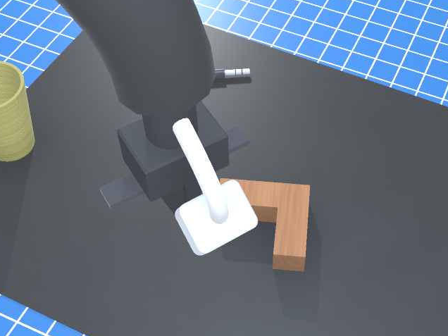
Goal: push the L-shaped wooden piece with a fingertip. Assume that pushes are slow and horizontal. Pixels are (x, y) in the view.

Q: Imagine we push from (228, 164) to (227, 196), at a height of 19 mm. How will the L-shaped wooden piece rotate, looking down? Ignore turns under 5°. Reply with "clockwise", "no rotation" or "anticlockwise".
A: anticlockwise
